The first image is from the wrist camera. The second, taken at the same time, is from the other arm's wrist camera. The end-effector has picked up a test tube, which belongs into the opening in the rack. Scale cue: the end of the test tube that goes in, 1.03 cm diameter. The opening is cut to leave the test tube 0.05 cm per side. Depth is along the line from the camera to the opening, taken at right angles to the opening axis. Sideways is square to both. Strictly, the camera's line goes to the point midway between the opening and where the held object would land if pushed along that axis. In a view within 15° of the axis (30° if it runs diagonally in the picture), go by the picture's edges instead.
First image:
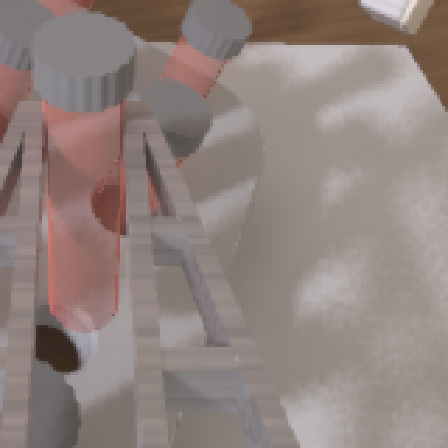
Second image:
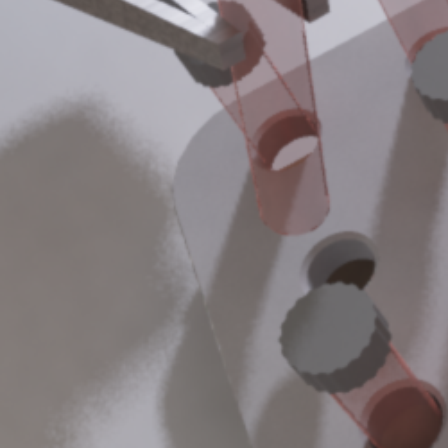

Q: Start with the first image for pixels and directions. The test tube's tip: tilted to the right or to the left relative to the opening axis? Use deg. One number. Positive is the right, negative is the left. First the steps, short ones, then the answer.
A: Tip at x=83, y=304
30 mm back along its center line: x=83, y=156
If it were straight, that would be at x=155, y=176
The difference has a component of 71.9 px to the left
At about 7.68 px/mm, that's 71.9 / 7.68 = 9.4 mm
Its back end leans asin(9.4 / 30) = 18° that way, so its tip points to the right
Answer: +18

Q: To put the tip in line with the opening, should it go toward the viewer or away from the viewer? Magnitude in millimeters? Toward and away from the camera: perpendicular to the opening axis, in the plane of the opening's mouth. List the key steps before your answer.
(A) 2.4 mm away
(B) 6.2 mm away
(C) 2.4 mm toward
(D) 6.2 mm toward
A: The first image: tip at x=83, y=304, opening at x=59, y=335
The second image: tip at x=295, y=213, opening at x=338, y=267
Let g be the gap along the axis, d the offset away from the first image's camera, and s the offset to the right in the first image
s ≈ 1.0 mm
In the first image it looks 5.4 mm out along the axis: 0.57 g + 0.82 d = 5.4
In the second image it looks 10.2 mm out along the axis: 0.63 g - 0.75 d + 0.18 s = 10.2
Solving: g = 13.0 mm, d = -2.4 mm
Answer: A
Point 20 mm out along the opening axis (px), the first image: x=100, y=261
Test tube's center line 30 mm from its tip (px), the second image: x=268, y=50
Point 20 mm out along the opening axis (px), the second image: x=285, y=194
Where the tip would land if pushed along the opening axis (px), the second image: x=329, y=258
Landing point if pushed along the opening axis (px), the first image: x=57, y=350
